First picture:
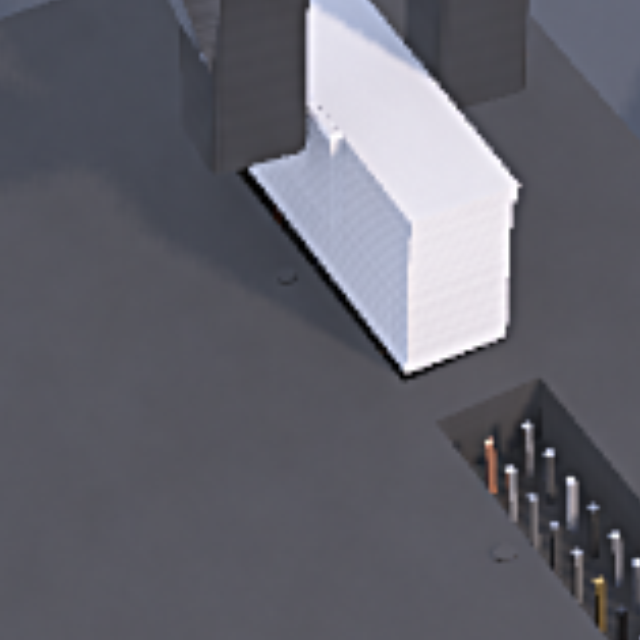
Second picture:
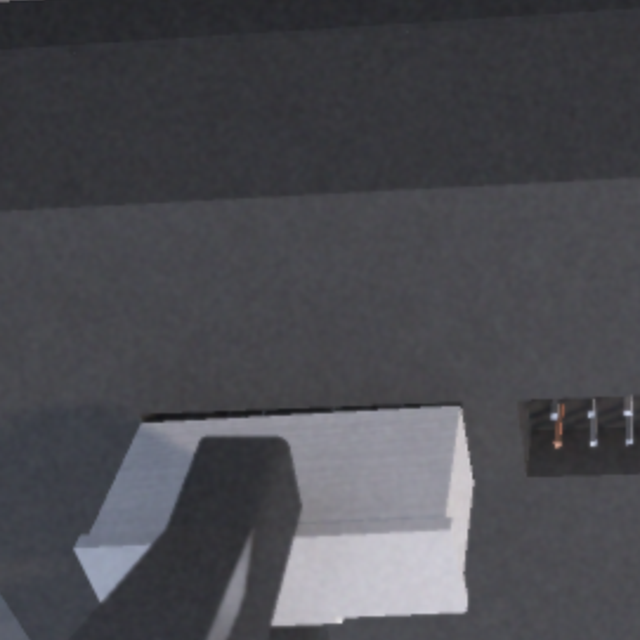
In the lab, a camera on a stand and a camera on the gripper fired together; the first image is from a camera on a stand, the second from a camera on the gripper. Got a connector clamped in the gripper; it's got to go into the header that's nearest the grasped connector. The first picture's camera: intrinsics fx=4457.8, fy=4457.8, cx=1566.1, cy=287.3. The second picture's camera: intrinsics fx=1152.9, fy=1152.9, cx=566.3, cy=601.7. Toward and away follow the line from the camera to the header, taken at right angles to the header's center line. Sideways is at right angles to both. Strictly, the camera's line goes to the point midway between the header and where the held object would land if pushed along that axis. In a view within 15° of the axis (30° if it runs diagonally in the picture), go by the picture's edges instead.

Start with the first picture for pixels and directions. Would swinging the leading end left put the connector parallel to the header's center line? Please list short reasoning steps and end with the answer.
Leading end at [365, 240]
20 mm back along its center line: [367, 95]
If it were straight, that would be at [353, 95]
The difference has a component of 13.6 px right
At about 10.61 px/mm, that's 13.6 / 10.61 = 1.3 mm
Its tail end leans asin(1.3 / 20) = 4° that way, so its leading end points left
=> No

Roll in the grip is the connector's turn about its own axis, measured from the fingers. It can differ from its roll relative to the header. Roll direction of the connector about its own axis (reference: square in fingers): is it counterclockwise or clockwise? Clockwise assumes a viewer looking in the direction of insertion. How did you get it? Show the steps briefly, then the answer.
Across its leading end, its midline runs from [316, 258] to [415, 223]
Square in the fingers, that would run from [314, 255] to [416, 225]
So it's rolled about 4° counterclockwise
=> Counterclockwise
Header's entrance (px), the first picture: [364, 246]
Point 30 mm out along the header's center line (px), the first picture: [345, 25]
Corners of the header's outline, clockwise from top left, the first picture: [224, 156], [327, 117], [507, 338], [403, 382]
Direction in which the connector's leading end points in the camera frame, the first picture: [-0.19, 0.70, 0.69]
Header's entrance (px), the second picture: [310, 447]
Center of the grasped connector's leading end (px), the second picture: [311, 451]
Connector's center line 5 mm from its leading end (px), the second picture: [303, 478]
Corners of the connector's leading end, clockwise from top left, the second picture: [141, 421], [460, 404], [473, 480], [171, 496]
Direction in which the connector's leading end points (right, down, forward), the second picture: [0.01, -0.70, 0.71]
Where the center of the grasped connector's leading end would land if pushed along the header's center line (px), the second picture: [312, 446]
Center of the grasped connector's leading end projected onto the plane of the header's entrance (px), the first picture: [366, 247]

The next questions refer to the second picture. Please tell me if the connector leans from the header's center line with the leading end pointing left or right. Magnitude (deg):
0 degrees
